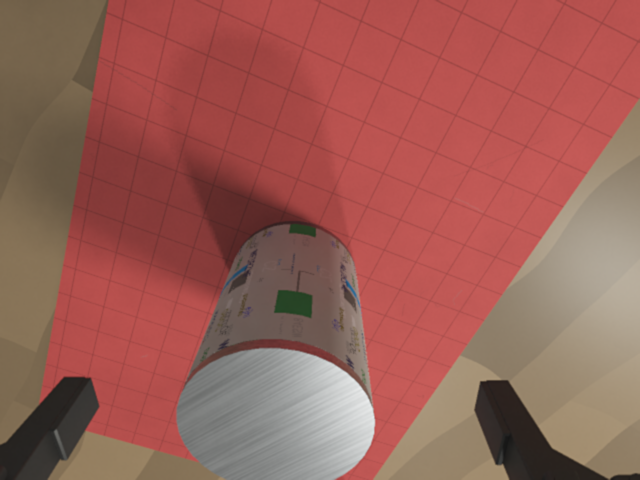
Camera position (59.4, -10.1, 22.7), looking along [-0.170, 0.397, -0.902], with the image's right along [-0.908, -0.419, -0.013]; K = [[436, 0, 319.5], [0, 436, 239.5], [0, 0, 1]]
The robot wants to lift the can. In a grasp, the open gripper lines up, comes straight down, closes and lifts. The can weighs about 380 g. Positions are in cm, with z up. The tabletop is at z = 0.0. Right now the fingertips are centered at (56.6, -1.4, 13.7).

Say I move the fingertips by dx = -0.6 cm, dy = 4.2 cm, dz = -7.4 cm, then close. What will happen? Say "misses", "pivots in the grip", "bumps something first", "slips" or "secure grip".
secure grip
